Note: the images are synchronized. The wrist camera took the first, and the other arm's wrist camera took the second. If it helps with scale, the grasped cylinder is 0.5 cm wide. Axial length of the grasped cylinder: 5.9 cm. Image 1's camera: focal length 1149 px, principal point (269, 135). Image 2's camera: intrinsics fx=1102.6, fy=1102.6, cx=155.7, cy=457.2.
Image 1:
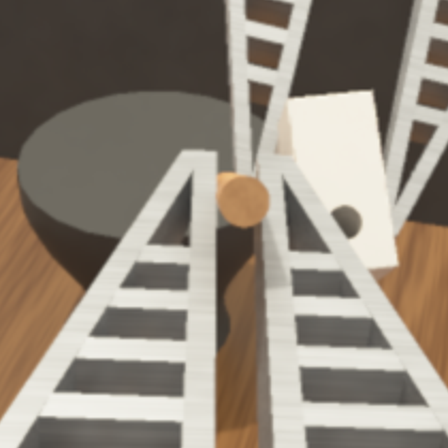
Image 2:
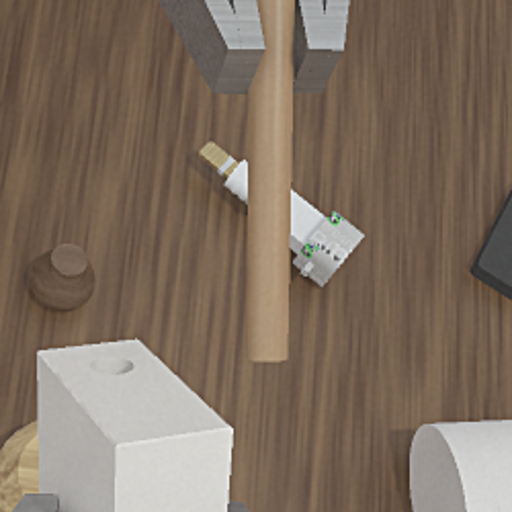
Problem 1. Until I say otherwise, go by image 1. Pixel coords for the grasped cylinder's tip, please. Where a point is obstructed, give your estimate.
(226, 189)
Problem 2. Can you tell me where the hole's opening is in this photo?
(345, 222)
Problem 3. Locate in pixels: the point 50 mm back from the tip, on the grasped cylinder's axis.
(240, 198)
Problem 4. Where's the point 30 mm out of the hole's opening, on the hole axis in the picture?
(379, 182)
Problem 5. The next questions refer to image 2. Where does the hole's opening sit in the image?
(112, 365)
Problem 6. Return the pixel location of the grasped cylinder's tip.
(266, 358)
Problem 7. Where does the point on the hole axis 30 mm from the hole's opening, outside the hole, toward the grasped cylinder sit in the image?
(116, 105)
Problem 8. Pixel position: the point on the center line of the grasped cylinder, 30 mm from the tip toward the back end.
(270, 93)
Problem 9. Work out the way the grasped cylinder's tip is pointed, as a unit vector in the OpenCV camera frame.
[0.01, 0.96, 0.27]
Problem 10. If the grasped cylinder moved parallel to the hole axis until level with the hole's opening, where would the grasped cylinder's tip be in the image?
(265, 369)
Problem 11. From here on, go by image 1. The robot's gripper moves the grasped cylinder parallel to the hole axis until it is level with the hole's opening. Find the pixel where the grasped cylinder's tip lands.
(226, 191)
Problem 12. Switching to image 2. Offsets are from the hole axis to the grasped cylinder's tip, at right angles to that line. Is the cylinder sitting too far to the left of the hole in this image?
No
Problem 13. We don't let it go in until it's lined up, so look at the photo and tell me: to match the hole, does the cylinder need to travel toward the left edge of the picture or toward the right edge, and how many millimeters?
Toward the left edge, 18 mm
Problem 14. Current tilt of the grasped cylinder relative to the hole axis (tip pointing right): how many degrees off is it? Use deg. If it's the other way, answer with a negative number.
3
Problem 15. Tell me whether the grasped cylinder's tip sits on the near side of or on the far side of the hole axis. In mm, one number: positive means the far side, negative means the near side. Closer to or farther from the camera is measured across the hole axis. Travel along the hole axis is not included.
1
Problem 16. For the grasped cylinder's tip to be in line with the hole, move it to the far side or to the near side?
near side
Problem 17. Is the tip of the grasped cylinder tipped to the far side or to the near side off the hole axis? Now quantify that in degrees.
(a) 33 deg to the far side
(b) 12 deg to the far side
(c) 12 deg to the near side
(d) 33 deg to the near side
c
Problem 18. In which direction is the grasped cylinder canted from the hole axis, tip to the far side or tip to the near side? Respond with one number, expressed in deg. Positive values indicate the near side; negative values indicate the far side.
12
